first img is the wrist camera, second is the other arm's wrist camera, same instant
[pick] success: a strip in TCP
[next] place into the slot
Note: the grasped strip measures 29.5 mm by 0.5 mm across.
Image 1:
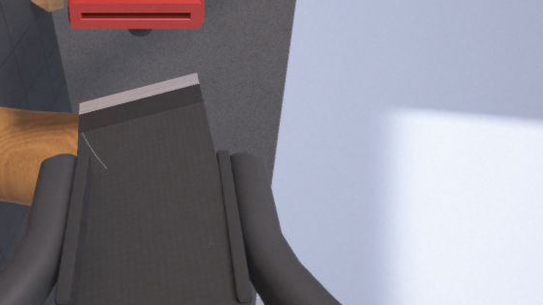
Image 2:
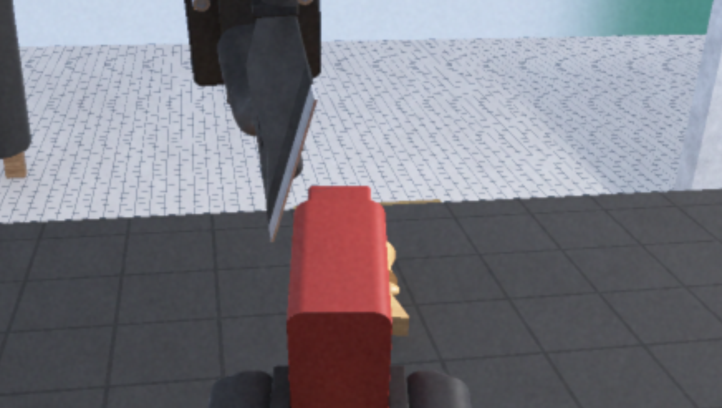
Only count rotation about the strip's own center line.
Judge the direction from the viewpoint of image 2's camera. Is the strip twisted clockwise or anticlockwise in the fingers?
Clockwise

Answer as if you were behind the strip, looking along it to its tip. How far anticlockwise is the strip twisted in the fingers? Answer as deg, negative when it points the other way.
15

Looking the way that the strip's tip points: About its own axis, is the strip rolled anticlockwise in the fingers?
Yes

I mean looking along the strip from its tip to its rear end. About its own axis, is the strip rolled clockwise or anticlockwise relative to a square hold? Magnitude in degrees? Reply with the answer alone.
Clockwise, 15 deg
